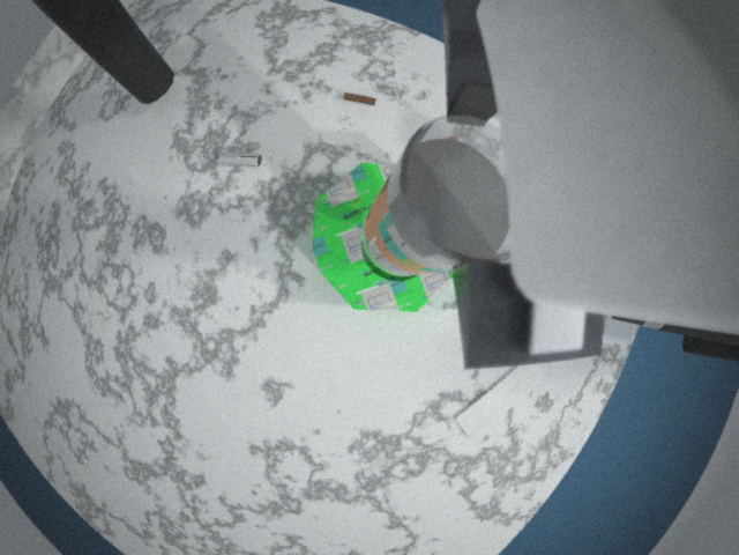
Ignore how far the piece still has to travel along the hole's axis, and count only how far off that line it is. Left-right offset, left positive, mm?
2.3 mm
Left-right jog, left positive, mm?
-2.3 mm
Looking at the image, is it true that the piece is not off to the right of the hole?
Yes
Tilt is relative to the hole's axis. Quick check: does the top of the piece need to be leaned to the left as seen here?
Yes.
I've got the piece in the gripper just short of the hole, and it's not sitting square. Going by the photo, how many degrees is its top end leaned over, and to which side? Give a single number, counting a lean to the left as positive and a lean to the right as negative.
-5°
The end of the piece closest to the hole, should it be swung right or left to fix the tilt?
It should be swung right.
